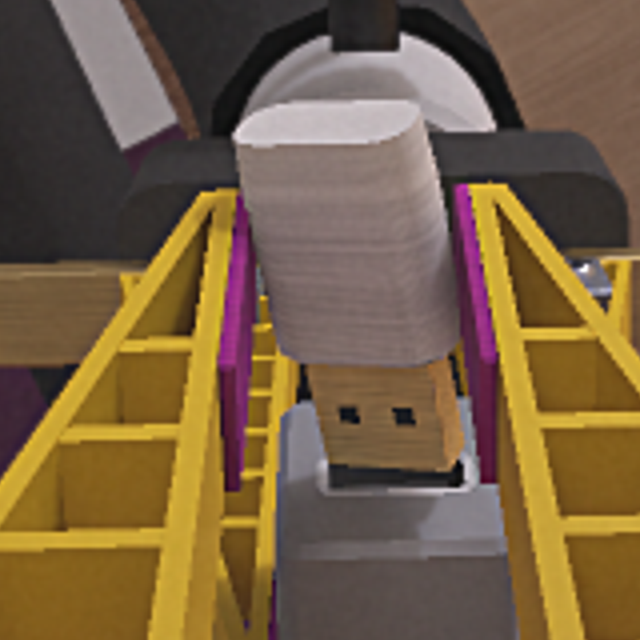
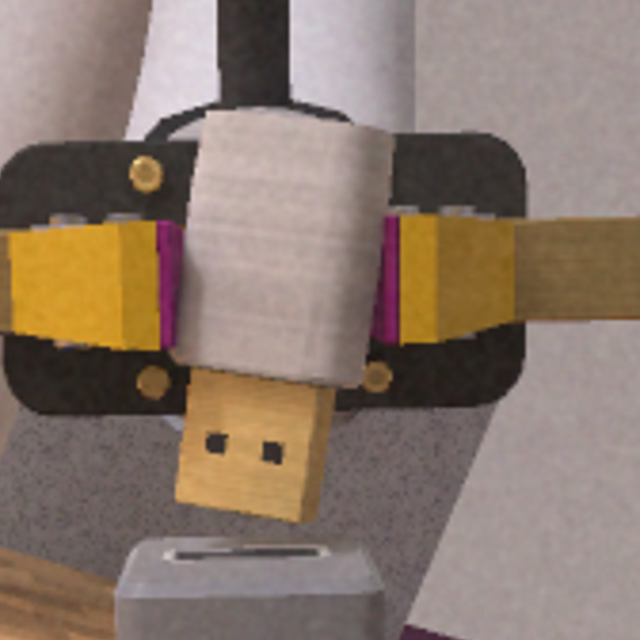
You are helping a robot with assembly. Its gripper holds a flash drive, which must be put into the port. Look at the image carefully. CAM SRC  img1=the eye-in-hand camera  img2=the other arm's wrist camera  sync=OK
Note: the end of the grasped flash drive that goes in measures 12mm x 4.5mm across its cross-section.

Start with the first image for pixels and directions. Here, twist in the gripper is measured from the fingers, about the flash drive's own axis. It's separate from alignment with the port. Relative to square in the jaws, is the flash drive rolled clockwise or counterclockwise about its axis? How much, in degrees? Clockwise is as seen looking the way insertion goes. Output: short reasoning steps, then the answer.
Across its tip, its midline runs from x=335, y=451 to x=459, y=458
Square in the fingers, that would run from x=331, y=466 to x=462, y=444
So it's rolled about 22° clockwise
So: 22° clockwise

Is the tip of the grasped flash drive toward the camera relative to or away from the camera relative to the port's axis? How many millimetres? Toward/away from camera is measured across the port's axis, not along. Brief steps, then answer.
The first image: tip at x=396, y=455, port at x=396, y=474
The second image: tip at x=245, y=512, port at x=246, y=554
Let g be the gap along the axis, d the offset away from the first image's camera, and s the offset to the right in the first image
s ≈ 0.1 mm
In the first image it looks 1.7 mm out along the axis: 0.85 g + 0.53 d = 1.7
In the second image it looks 3.7 mm out along the axis: 0.99 g - 0.15 d = 3.7
Solving: g = 3.4 mm, d = -2.2 mm
So: 2.2 mm toward

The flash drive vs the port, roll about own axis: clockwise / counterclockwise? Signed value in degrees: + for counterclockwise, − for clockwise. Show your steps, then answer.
Across its tip, its midline runs from x=335, y=451 to x=459, y=458
Matched to the port, that would run from x=331, y=466 to x=462, y=444
So it's rolled about 22° clockwise
So: -22

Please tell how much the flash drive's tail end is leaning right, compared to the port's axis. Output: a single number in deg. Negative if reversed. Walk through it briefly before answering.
Tip at x=396, y=455
30 mm back along its center line: x=333, y=156
If it were straight, that would be at x=390, y=146
The difference has a component of 57.5 px left
At about 11.88 px/mm, that's 57.5 / 11.88 = 4.8 mm
Its tail end leans asin(4.8 / 30) = 9° that way, so its tip points right
So: -9
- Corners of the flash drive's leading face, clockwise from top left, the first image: x=344, y=437, x=466, y=444, x=451, y=473, x=326, y=466
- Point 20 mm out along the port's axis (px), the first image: x=392, y=278
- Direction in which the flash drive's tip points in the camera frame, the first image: [0.18, 0.91, 0.38]
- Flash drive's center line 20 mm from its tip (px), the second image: x=277, y=281
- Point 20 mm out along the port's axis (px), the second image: x=240, y=319
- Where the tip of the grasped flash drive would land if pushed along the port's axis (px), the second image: x=245, y=550
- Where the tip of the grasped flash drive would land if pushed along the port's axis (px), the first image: x=397, y=487
